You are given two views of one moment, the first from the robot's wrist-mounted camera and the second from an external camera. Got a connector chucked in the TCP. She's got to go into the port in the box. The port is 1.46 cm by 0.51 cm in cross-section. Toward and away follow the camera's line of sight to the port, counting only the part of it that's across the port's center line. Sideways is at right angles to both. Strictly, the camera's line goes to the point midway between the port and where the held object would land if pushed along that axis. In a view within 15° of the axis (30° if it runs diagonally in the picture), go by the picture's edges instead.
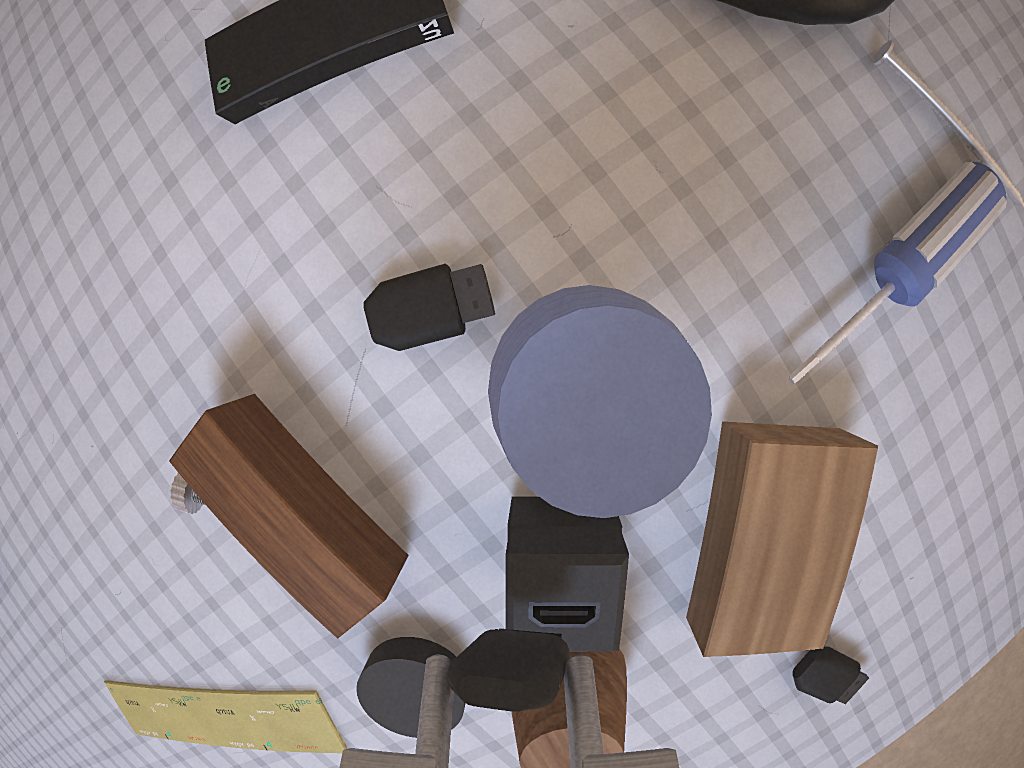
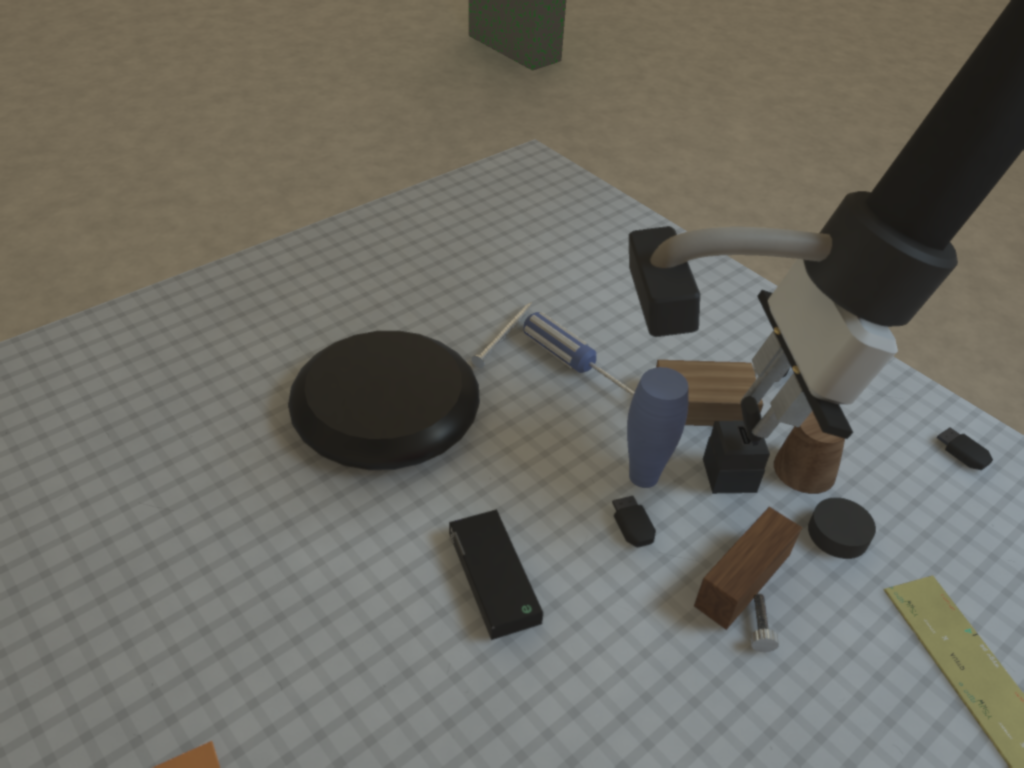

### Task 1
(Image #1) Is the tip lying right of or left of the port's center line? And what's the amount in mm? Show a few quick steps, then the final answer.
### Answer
Tip at (530, 640), port at (564, 615)
Gap along the axis ≈ 8.1 mm
Pushed straight in, it lands at (531, 620)
Its miss has a component of 33.2 px left
Scale that way ≈ 4.28 px/mm
Offset = 33.2 / 4.28 = 7.8 mm
So: 7.8 mm left
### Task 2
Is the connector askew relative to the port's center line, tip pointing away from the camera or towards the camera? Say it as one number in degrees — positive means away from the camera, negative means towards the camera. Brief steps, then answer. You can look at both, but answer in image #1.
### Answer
Tip at (530, 640)
30 mm back along its center line: (499, 685)
If it were straight, that would be at (526, 734)
The difference has a component of 40.6 px towards the camera
At about 4.02 px/mm, that's 40.6 / 4.02 = 10.1 mm
Its rear end leans asin(10.1 / 30) = 20° that way, so its tip points away from the camera
So: 20
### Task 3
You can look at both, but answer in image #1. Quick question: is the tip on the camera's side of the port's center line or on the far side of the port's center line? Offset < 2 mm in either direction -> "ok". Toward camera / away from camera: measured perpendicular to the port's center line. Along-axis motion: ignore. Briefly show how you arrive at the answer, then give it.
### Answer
Image #1: tip at (530, 640), port at (564, 615)
Image #2: tip at (754, 435), port at (745, 435)
Let g be the gap along the axis, d the offset away from image #1's camera, and s the offset to the right in image #1
s ≈ -7.8 mm
In image #1 it looks 5.3 mm out along the axis: 0.54 g + 0.84 d + 0.05 s = 5.3
In image #2 it looks 5.1 mm across the axis (right is positive): 0.87 d - 0.49 s = 5.1
Solving: g = 8.3 mm, d = 1.5 mm
So: ok
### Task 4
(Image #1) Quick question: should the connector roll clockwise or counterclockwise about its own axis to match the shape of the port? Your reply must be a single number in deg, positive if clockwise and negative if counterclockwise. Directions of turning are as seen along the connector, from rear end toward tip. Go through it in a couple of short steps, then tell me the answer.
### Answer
Across its tip, its midline runs from (499, 637) to (561, 643)
Matched to the port, that would run from (499, 637) to (561, 643)
So it's rolled about 0°
So: 0
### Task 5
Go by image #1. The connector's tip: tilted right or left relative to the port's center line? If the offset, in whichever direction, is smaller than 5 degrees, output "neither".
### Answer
right
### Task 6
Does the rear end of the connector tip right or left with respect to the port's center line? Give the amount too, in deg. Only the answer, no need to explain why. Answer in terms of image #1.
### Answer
8 degrees left
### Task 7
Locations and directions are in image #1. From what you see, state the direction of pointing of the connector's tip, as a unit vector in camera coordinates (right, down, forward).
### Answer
[0.21, 0.19, 0.96]
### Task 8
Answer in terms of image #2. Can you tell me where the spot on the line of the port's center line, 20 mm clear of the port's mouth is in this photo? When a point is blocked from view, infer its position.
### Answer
(752, 412)
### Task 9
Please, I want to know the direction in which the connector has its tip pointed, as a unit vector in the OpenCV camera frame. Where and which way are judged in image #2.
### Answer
[0.28, 0.56, 0.78]
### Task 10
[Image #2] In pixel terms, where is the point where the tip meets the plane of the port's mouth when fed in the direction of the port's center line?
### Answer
(751, 444)
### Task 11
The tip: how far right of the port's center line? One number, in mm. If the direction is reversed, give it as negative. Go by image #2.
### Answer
5.1
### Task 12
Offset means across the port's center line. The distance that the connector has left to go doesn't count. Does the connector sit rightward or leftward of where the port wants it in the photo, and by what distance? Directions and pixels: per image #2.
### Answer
Rightward, 5.1 mm
